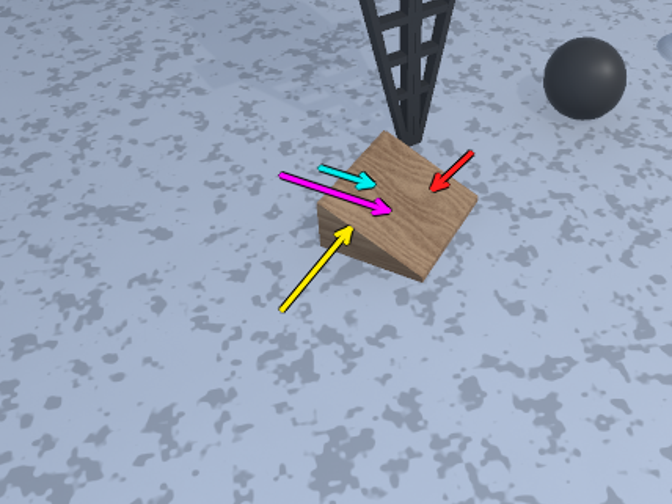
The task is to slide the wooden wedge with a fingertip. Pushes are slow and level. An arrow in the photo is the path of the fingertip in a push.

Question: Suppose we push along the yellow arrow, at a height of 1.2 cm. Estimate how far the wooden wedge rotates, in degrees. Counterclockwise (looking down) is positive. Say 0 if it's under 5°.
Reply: 0
